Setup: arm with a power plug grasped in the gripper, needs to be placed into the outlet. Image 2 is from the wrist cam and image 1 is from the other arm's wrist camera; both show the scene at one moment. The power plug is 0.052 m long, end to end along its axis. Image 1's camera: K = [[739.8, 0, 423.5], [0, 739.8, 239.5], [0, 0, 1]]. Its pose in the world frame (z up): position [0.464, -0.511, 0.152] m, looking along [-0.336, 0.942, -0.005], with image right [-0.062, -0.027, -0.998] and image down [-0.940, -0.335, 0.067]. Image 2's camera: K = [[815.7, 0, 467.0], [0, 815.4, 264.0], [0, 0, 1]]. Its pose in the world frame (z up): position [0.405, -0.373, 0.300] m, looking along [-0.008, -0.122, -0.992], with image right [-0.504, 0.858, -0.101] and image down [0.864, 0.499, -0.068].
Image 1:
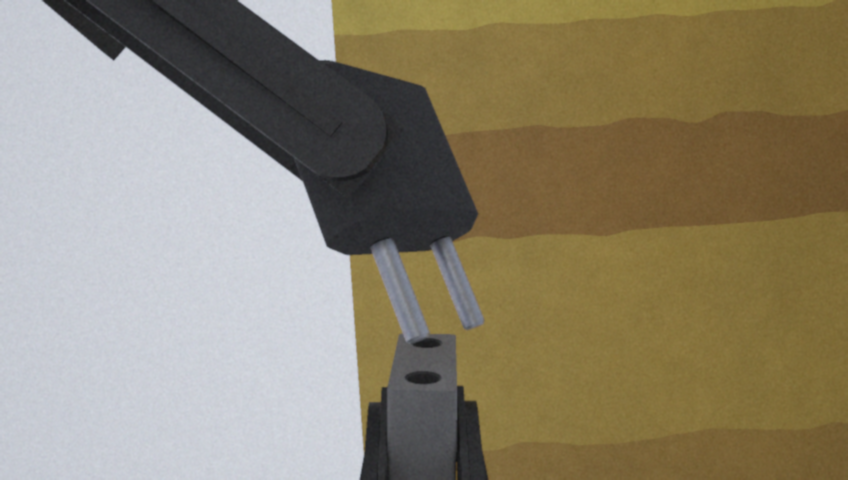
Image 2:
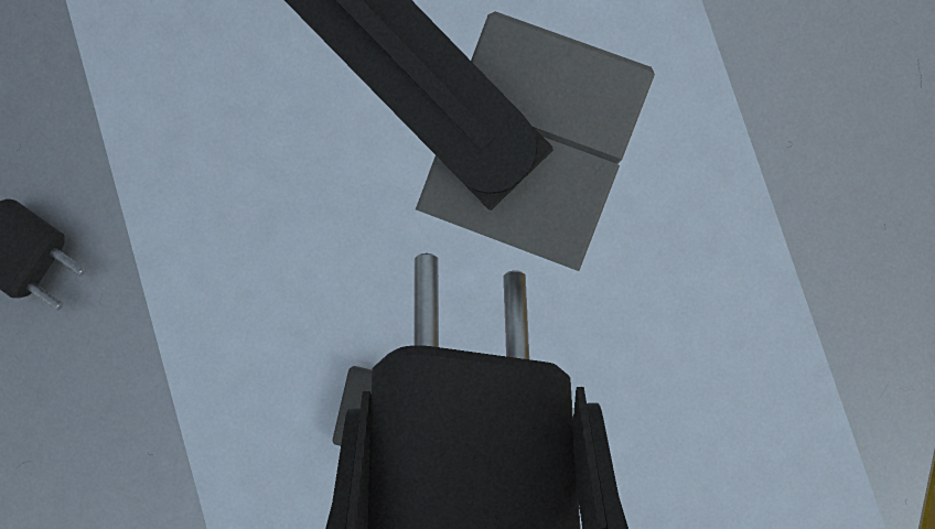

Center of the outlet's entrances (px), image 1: (425, 359)
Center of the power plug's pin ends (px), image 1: (448, 333)
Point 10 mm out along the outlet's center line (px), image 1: (425, 307)
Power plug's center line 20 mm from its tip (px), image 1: (409, 233)
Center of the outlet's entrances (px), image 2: (497, 240)
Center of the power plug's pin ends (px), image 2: (471, 265)
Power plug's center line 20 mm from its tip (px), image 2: (473, 369)
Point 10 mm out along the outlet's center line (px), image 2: (478, 292)
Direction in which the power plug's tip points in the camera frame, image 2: [-0.02, -0.93, 0.37]
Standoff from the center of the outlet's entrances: 6 mm
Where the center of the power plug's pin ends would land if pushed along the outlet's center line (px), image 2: (483, 235)
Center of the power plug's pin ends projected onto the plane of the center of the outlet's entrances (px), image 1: (448, 365)
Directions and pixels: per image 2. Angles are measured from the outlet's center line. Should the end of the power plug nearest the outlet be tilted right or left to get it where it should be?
right
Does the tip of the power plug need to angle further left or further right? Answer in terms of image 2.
Further right
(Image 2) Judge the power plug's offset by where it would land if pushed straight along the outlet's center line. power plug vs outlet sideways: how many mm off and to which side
3 mm, left
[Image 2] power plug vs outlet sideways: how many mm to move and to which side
3 mm, right
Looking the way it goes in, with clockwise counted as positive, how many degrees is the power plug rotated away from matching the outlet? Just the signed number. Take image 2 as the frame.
+30
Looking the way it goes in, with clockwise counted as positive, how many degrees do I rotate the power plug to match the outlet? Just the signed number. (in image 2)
-30
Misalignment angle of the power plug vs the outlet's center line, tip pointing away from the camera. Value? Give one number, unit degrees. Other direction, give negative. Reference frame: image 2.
25
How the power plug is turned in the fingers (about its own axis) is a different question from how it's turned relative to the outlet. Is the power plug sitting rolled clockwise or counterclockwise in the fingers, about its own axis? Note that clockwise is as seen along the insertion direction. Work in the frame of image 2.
Clockwise
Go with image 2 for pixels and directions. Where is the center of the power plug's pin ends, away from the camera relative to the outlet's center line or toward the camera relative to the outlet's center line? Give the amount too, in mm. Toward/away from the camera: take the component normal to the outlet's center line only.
5 mm away
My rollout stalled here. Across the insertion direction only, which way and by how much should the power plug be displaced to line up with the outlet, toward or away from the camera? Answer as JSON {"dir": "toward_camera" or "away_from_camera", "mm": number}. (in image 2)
{"dir": "toward_camera", "mm": 5}
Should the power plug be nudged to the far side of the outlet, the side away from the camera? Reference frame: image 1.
Yes
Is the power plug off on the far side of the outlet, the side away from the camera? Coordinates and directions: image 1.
No
